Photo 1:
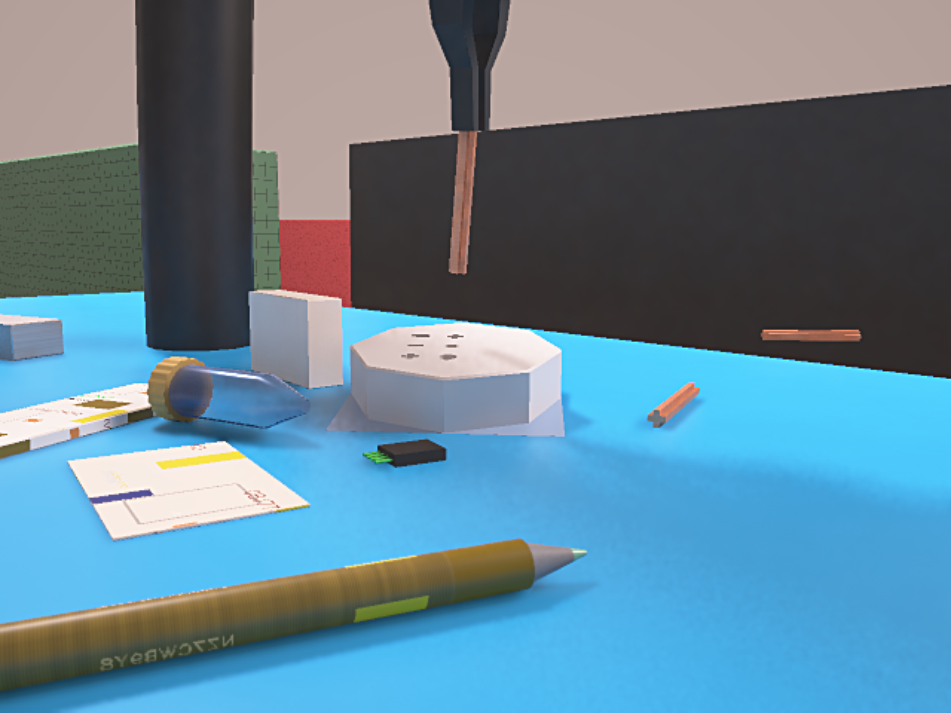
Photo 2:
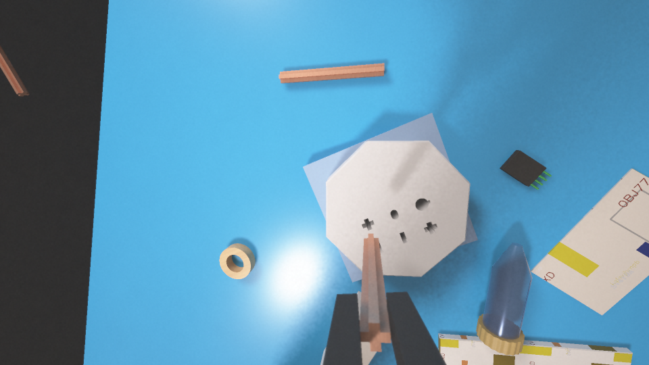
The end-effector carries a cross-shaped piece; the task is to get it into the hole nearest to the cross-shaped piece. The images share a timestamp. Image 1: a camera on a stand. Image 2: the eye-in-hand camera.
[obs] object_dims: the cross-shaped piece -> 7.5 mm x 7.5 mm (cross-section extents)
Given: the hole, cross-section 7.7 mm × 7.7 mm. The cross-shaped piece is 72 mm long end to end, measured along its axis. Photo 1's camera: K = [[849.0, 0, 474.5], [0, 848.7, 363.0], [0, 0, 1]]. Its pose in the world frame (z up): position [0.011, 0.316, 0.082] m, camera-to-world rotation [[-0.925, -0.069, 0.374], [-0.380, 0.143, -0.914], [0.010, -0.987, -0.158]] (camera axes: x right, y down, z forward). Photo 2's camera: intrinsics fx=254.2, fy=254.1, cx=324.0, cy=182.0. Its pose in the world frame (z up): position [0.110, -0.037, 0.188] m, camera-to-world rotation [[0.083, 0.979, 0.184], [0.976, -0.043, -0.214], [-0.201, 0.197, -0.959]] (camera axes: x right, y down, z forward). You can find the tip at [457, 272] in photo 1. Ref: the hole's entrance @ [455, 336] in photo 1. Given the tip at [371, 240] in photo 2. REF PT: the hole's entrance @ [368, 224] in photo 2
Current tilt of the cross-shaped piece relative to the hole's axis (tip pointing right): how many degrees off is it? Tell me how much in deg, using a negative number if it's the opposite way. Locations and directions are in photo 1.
-4
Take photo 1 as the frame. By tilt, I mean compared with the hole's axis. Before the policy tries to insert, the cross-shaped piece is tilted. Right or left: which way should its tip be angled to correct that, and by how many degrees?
Right, 4 degrees
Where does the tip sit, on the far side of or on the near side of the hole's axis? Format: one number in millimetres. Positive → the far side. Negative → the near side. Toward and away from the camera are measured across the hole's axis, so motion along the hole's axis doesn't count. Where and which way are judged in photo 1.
0
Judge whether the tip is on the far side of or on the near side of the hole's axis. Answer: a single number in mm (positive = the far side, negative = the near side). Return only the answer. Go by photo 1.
0
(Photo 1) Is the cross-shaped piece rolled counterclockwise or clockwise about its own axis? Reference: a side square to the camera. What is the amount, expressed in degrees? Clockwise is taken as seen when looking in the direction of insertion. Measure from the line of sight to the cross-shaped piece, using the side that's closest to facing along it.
Unclear from this view: probably between 33 degrees clockwise and 10 degrees counterclockwise. I'd look again from closer, or from another side.
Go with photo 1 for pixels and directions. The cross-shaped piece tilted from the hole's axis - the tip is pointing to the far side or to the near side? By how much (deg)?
near side, 3 degrees
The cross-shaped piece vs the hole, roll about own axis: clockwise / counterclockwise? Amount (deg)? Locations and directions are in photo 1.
clockwise, 18 degrees
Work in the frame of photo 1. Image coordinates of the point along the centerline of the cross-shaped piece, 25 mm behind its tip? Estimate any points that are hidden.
[461, 217]
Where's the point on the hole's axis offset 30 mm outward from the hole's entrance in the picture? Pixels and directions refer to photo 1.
[454, 272]
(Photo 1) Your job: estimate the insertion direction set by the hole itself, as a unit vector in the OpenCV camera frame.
[0.00, 0.96, 0.28]
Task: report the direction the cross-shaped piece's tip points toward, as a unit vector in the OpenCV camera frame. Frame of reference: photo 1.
[-0.08, 0.97, 0.23]
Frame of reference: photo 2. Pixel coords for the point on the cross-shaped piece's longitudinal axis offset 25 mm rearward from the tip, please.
[372, 259]
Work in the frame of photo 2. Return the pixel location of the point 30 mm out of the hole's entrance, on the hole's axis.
[372, 242]
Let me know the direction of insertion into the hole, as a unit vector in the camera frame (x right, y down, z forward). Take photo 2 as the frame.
[0.09, -0.15, 0.98]
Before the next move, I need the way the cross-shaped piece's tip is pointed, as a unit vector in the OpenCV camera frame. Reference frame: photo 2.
[0.17, -0.11, 0.98]
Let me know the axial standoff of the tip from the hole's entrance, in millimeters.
30 mm
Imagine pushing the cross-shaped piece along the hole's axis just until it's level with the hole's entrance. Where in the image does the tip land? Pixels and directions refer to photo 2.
[367, 222]
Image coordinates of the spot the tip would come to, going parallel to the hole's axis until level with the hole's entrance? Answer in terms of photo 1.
[457, 336]
